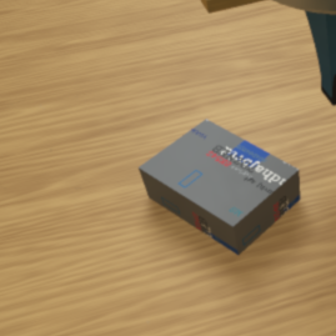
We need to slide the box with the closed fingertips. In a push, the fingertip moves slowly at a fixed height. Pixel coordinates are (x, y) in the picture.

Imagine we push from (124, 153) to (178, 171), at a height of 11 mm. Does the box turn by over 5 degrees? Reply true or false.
false
